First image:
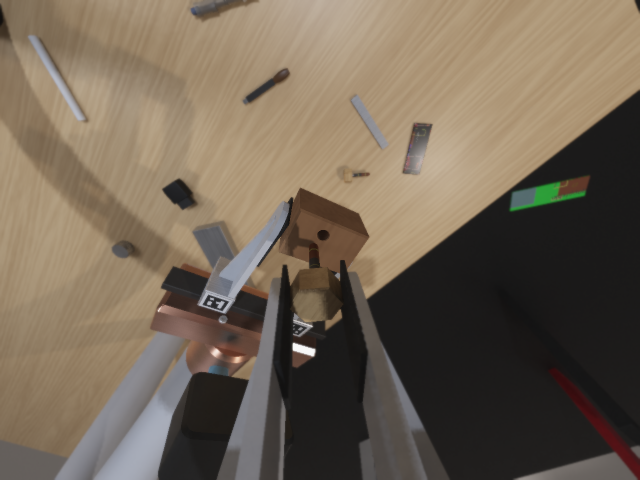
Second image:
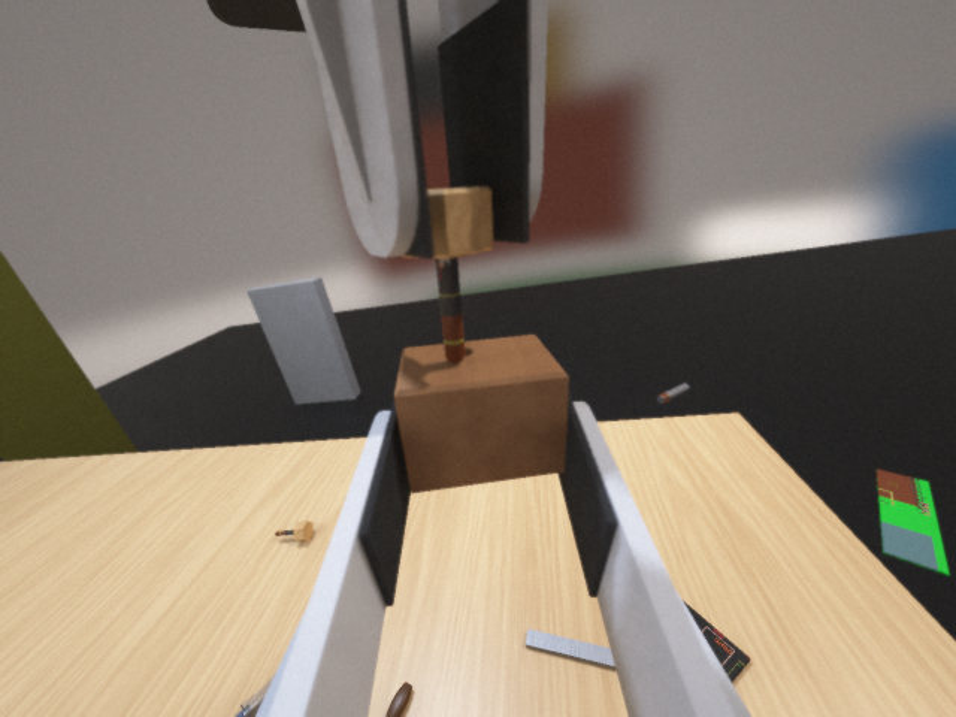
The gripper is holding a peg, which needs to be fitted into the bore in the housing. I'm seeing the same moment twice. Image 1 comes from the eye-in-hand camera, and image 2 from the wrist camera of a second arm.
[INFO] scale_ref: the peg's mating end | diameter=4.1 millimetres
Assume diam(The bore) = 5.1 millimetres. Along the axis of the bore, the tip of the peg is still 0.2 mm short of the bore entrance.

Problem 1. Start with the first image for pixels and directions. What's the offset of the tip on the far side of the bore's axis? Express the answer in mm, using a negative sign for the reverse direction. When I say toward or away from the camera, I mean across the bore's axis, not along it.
4
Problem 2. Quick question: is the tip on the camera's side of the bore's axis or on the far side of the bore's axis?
far side
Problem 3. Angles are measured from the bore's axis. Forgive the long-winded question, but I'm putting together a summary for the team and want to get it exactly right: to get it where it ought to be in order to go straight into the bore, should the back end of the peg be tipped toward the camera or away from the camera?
Toward
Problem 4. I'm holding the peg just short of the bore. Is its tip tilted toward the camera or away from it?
Toward the camera.
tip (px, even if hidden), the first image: (313, 245)
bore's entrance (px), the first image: (323, 235)
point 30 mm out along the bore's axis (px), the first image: (330, 285)
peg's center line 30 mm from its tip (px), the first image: (316, 299)
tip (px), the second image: (455, 362)
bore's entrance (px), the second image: (461, 351)
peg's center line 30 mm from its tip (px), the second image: (442, 207)
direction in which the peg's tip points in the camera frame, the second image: [0.05, 0.90, 0.44]
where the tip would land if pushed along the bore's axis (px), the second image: (456, 363)
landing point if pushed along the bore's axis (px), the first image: (313, 244)
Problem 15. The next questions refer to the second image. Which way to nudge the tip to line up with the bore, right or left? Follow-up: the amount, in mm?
right, 1 mm
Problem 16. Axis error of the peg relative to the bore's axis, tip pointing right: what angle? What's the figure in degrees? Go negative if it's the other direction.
0
